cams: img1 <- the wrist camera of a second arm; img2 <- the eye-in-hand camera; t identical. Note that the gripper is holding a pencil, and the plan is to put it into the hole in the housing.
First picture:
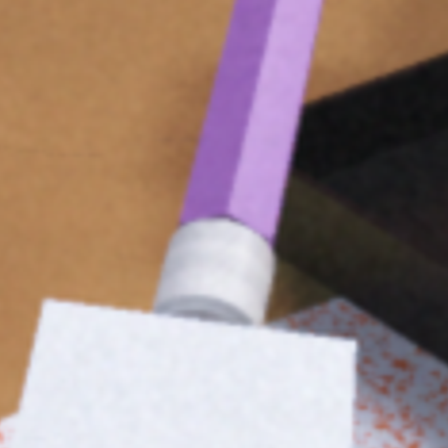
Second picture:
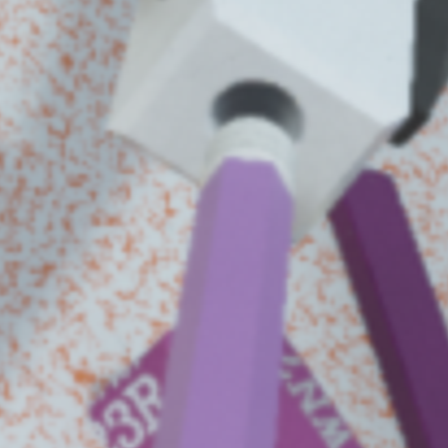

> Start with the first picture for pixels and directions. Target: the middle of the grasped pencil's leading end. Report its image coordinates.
[201, 340]
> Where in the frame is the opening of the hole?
[195, 397]
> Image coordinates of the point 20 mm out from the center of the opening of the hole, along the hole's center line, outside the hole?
[212, 261]
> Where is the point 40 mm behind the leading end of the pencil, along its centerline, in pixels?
[267, 57]
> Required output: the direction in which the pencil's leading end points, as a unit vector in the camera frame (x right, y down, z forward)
[-0.16, 0.70, -0.70]
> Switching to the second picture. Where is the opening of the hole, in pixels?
[256, 122]
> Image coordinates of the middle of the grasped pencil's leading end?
[251, 158]
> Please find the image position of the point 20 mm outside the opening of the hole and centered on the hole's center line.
[241, 216]
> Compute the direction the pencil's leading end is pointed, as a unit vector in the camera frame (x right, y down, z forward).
[0.02, -0.40, 0.92]
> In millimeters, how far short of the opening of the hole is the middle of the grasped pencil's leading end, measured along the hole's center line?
8 mm
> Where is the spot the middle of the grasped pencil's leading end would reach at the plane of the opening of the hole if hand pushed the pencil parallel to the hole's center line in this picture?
[256, 123]
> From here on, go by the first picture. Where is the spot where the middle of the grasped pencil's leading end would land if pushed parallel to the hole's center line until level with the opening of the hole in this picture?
[194, 397]
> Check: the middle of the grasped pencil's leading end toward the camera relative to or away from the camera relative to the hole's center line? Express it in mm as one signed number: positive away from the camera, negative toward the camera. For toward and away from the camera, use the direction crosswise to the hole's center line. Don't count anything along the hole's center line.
0
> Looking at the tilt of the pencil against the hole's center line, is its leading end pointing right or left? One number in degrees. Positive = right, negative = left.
-4
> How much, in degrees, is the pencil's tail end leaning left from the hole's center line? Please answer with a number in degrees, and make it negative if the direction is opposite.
-4
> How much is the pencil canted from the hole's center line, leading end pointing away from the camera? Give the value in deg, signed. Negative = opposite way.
10
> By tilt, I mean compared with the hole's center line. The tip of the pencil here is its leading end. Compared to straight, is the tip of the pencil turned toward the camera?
No
